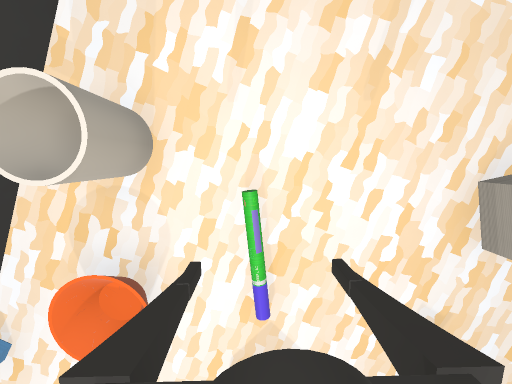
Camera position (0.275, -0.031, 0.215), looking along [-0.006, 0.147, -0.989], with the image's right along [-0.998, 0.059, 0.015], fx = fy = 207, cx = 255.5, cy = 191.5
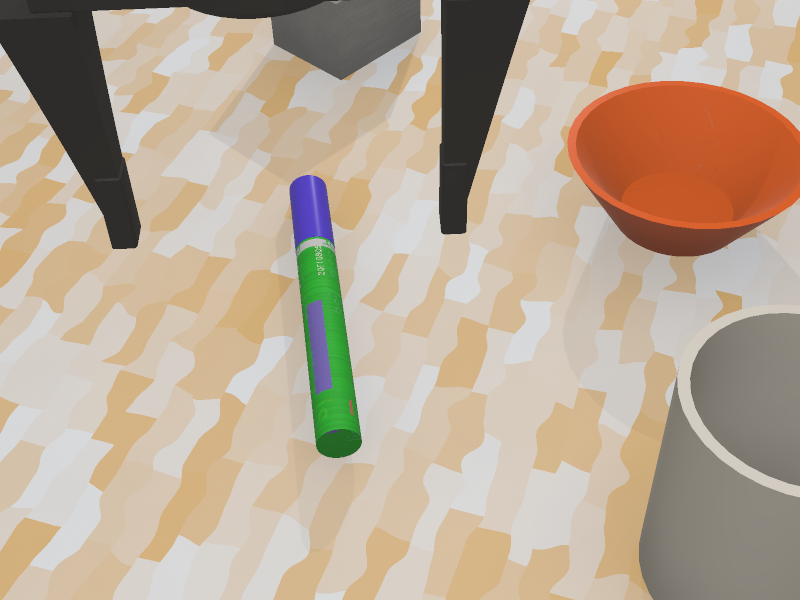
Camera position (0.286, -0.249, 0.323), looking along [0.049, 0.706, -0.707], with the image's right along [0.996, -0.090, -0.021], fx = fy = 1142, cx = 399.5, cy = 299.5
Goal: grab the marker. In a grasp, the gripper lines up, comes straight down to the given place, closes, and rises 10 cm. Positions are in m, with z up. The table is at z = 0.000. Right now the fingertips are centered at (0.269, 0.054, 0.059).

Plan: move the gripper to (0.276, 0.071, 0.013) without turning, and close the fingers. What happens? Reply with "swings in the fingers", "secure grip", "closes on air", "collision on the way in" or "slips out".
slips out

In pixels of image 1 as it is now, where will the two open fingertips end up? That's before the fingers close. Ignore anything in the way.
(207, 261) and (308, 259)

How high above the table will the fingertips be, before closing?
0.013 m

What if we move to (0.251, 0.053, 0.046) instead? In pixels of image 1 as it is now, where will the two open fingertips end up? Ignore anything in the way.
(226, 258) and (347, 256)
